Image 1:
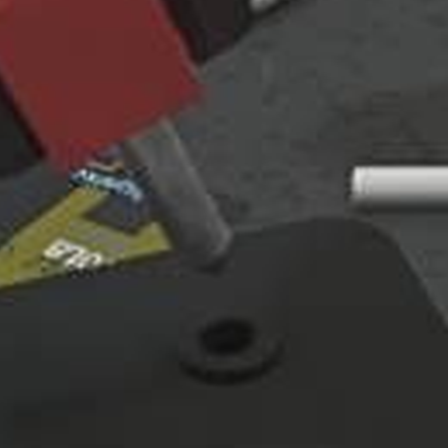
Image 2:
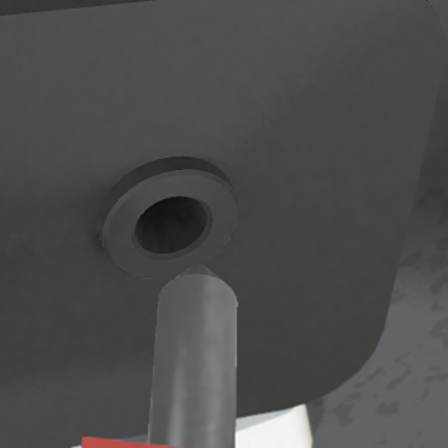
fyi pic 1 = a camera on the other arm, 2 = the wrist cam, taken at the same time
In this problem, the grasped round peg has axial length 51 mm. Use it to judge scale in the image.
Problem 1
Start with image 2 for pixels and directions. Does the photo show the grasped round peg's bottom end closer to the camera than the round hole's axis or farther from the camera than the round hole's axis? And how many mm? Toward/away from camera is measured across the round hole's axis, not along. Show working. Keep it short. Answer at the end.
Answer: Image 2: leading end at (198, 269), round hole at (172, 228)
Image 1: leading end at (217, 272), round hole at (227, 334)
Let g be the gap along the axis, d the offset away from image 2's camera, and s the offset to the right in image 2
s ≈ 0.7 mm
In image 2 it looks 4.7 mm out along the axis: 0.71 g + 0.71 d = 4.7
In image 1 it looks 8.3 mm out along the axis: 0.79 g - 0.51 d + 0.33 s = 8.3
Solving: g = 8.8 mm, d = -2.2 mm
Answer: Closer, 2.2 mm

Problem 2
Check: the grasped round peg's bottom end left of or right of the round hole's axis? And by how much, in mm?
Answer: Right, 0.7 mm
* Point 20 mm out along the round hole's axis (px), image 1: (215, 207)
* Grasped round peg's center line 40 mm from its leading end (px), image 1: (78, 23)
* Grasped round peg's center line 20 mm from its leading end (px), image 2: (192, 430)
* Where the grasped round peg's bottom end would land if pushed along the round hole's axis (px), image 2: (173, 212)
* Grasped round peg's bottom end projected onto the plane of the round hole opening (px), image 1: (222, 325)

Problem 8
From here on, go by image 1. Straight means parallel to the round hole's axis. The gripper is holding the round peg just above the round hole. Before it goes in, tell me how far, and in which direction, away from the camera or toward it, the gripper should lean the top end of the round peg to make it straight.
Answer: 5 degrees, away from the camera

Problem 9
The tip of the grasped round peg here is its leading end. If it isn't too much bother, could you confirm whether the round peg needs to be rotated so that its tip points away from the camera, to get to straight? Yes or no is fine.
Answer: No

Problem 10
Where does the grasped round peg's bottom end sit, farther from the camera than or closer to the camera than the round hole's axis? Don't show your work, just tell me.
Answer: Farther
